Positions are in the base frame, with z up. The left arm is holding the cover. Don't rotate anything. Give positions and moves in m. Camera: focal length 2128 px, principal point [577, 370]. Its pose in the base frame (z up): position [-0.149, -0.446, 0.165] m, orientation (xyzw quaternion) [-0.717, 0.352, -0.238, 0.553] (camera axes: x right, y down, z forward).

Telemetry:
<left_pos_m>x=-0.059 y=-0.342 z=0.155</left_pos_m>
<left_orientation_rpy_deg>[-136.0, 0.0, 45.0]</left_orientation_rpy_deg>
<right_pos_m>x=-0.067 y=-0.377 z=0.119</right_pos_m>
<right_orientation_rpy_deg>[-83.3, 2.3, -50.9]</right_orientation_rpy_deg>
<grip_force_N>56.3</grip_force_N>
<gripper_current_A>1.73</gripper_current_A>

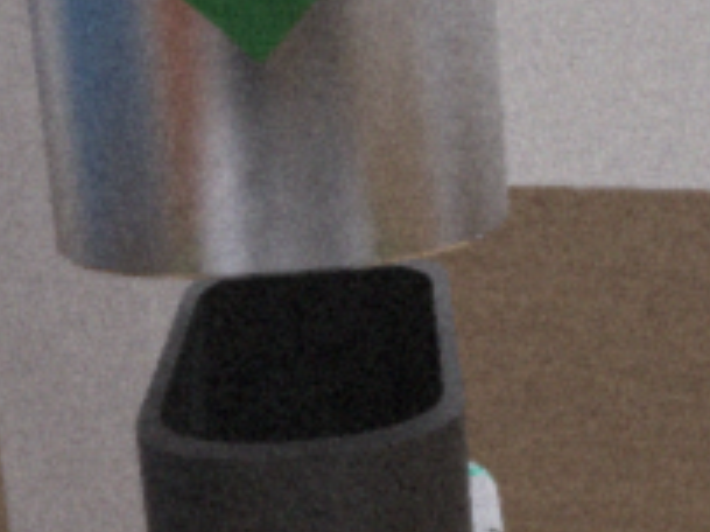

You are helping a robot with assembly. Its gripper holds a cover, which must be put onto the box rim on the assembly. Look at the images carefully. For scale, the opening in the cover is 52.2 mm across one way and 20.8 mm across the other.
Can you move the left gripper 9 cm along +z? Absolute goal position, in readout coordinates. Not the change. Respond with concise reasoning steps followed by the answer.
Now at x=-0.059 y=-0.342 z=0.155
Move by x=0.000 y=0.000 z=0.090
x: -0.059 + 0.000 = -0.059
y: -0.342 + 0.000 = -0.342
z: 0.155 + 0.090 = 0.245
Final answer: x=-0.059 y=-0.342 z=0.245

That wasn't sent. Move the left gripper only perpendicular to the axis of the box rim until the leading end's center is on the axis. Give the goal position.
x=-0.059 y=-0.342 z=0.155
